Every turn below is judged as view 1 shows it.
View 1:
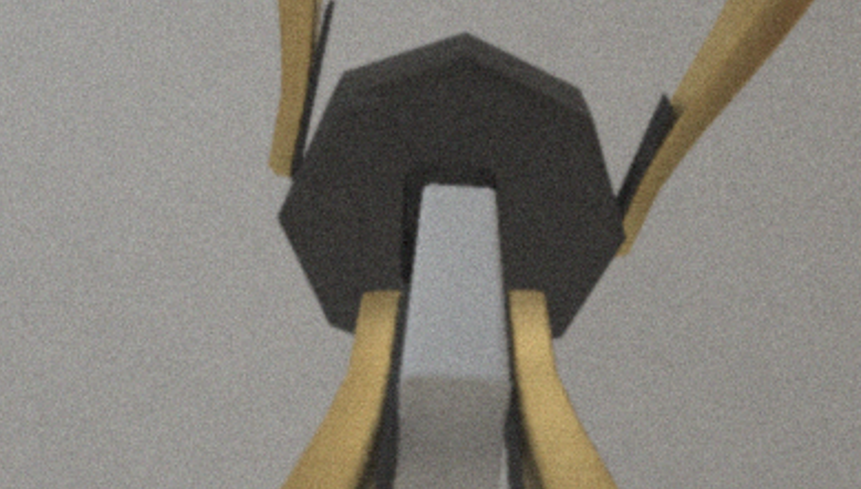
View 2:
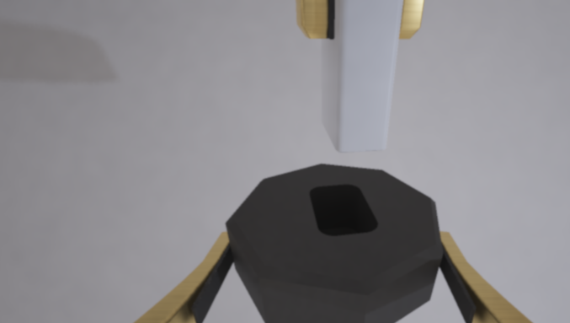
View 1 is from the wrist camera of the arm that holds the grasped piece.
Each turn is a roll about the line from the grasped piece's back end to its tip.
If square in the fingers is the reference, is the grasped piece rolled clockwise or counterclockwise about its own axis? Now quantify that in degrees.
clockwise, 4°
